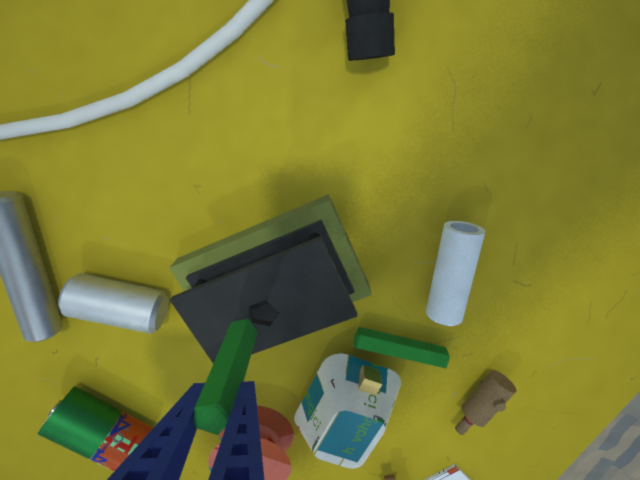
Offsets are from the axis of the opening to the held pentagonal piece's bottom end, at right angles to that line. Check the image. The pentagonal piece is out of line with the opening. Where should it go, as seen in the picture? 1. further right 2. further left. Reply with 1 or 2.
1
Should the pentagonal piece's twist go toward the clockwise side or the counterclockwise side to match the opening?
counterclockwise
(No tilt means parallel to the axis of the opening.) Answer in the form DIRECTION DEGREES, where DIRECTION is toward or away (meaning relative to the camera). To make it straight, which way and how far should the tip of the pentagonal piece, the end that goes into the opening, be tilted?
toward 5.5
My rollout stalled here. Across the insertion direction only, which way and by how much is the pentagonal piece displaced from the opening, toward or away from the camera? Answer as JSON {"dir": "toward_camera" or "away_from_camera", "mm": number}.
{"dir": "away_from_camera", "mm": 5.6}
